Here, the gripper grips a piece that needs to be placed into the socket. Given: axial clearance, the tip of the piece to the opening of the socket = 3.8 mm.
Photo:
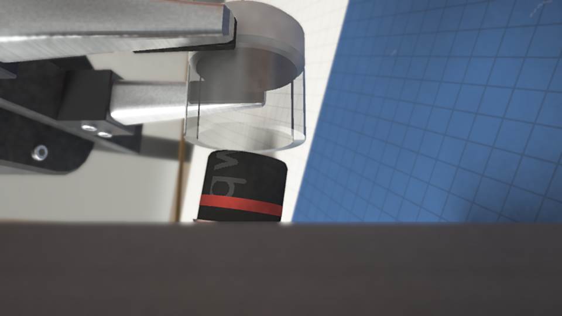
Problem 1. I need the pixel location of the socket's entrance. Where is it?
(245, 140)
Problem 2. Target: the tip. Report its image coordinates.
(248, 159)
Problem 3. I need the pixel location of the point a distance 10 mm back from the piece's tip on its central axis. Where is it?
(242, 198)
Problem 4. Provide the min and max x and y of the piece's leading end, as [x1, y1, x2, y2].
[210, 149, 286, 168]
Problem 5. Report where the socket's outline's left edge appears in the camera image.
(197, 138)
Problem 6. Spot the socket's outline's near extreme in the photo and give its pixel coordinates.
(245, 126)
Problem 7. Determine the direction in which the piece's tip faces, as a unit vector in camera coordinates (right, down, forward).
[0.13, -0.97, 0.20]
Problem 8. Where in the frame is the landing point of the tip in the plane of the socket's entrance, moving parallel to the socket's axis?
(249, 145)
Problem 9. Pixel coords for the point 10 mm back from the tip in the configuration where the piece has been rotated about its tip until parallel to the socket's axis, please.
(247, 199)
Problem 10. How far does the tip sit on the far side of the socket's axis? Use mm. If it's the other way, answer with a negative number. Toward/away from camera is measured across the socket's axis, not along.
+5.5
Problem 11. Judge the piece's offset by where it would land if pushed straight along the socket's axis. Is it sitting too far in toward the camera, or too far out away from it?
Too far out away from it
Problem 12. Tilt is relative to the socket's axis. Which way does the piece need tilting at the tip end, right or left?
Left
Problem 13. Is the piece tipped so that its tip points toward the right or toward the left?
Its tip points toward the right.
